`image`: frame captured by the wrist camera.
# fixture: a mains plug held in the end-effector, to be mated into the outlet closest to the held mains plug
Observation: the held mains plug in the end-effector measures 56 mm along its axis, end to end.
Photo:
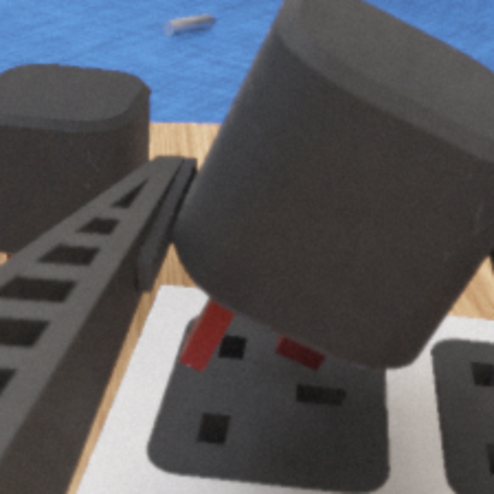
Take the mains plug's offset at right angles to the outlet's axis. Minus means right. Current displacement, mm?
4.5 mm
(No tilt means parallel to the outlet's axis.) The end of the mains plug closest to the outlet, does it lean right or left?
It leans left.
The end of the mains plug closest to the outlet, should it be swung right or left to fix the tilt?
It should be swung right.
